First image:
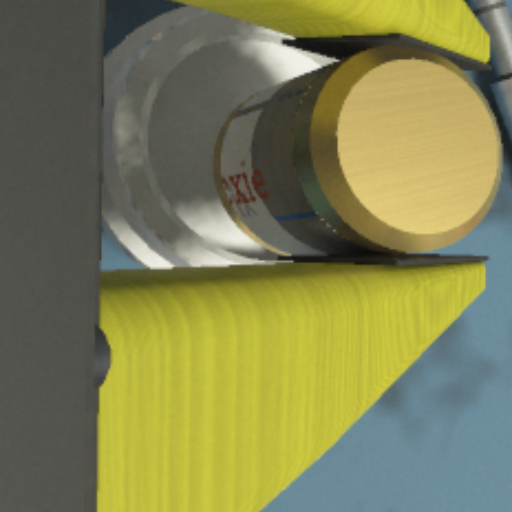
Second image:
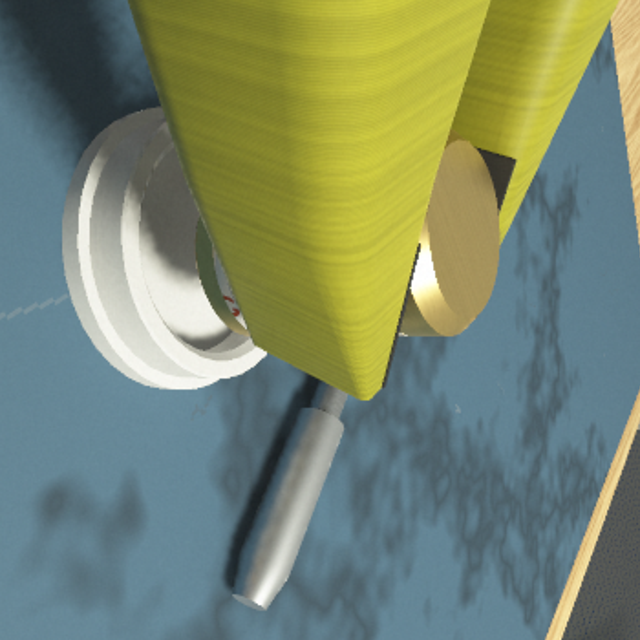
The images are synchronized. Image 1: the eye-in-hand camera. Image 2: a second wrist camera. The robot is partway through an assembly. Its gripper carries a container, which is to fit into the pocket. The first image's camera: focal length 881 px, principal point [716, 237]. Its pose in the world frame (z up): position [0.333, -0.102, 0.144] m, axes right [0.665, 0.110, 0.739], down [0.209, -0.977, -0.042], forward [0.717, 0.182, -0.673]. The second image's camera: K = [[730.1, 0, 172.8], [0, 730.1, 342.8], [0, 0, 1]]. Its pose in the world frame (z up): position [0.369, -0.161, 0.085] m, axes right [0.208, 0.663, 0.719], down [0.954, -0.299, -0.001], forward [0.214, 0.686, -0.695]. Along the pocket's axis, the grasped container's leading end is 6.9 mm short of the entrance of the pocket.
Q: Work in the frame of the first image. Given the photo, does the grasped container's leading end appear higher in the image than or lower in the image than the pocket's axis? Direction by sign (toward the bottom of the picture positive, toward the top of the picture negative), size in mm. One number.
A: +4.2
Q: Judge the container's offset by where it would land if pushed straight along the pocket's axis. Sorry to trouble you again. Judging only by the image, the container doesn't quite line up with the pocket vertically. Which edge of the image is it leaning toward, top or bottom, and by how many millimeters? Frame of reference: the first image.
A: Bottom, 4.2 mm
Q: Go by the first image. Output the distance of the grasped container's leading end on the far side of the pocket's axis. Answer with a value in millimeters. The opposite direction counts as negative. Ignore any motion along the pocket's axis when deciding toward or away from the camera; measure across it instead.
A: -1.3
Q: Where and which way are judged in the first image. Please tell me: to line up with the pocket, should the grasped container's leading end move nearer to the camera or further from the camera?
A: further
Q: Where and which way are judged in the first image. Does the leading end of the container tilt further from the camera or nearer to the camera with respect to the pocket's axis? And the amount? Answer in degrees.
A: 0°
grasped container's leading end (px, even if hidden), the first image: [301, 172]
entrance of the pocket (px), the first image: [281, 146]
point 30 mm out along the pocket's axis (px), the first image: [380, 120]
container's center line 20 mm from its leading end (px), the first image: [370, 158]
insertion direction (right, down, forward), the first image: [-0.74, 0.04, 0.67]
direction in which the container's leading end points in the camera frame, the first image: [-0.74, 0.04, 0.67]
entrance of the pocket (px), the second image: [222, 245]
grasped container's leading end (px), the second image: [241, 253]
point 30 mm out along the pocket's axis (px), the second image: [402, 223]
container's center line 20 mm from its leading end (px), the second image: [365, 240]
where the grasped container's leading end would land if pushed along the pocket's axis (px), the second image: [206, 257]
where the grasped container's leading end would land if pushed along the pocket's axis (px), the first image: [282, 176]
